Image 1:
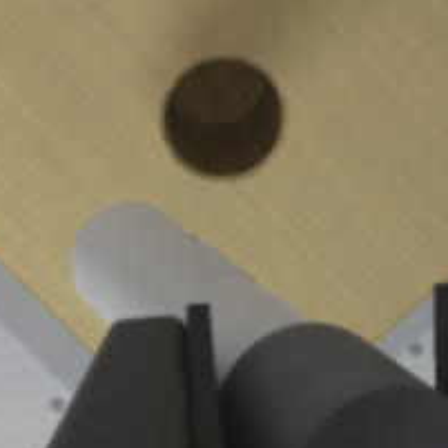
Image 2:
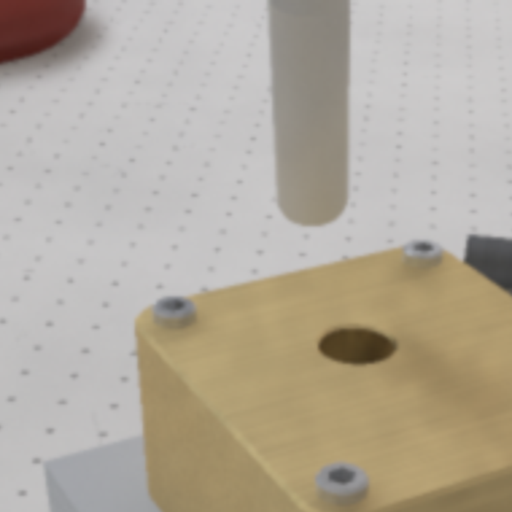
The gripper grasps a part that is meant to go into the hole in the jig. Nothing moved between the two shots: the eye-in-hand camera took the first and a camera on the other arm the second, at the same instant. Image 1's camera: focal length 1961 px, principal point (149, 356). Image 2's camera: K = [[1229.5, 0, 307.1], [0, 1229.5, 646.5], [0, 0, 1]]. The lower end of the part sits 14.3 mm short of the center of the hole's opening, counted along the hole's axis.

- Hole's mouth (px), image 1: (224, 119)
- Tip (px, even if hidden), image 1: (124, 256)
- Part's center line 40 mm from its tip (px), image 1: (286, 398)
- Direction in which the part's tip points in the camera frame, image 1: [-0.25, -0.26, 0.93]
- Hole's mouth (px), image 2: (356, 343)
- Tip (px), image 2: (312, 205)
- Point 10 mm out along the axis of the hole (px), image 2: (360, 272)
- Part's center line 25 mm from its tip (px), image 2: (309, 19)
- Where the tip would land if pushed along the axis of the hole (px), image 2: (309, 306)
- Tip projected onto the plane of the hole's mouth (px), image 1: (127, 216)
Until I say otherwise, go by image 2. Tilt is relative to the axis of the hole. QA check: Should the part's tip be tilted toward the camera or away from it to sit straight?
The tip should be tilted 15° toward the camera.
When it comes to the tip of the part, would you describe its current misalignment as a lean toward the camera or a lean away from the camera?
Away
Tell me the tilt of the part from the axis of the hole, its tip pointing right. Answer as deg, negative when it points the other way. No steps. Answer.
2
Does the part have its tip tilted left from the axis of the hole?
No
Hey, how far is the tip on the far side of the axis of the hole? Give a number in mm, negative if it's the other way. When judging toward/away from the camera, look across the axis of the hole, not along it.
9.8
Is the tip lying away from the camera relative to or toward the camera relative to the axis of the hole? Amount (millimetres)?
Away, 9.8 mm
